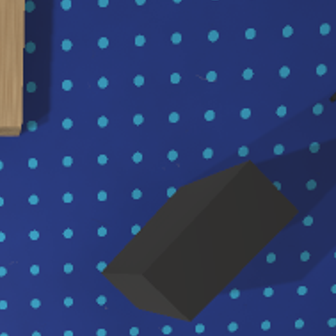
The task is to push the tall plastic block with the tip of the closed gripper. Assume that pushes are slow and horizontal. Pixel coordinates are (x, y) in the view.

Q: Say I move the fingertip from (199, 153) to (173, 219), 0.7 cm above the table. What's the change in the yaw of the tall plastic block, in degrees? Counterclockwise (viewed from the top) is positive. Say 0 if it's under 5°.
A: 0
